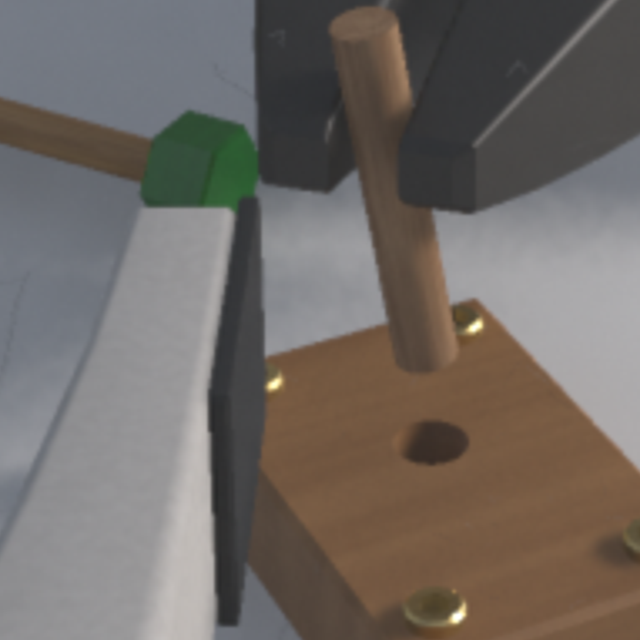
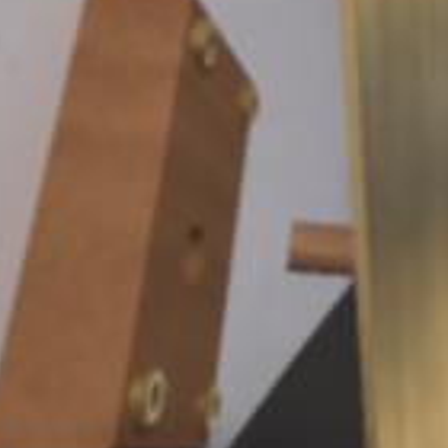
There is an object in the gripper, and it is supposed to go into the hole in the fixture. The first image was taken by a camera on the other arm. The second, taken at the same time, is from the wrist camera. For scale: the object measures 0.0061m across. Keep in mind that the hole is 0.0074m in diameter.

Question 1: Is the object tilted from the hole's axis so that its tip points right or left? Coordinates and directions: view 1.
right
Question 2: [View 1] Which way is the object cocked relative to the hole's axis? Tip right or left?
right
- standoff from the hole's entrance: 11 mm
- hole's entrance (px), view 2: [194, 256]
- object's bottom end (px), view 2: [290, 246]
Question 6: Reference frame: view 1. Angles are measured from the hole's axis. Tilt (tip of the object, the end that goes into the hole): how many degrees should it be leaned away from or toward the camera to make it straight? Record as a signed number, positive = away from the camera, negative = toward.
-2°
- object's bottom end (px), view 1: [426, 354]
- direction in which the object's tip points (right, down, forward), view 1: [0.15, 0.90, 0.41]
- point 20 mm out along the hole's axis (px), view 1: [430, 264]
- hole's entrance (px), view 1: [431, 442]
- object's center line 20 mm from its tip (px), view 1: [392, 176]
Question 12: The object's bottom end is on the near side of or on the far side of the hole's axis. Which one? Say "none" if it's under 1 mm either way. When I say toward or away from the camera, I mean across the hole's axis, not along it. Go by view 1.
near side
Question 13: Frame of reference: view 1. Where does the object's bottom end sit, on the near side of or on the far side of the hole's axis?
near side
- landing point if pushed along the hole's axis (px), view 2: [199, 245]
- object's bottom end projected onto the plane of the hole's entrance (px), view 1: [427, 454]
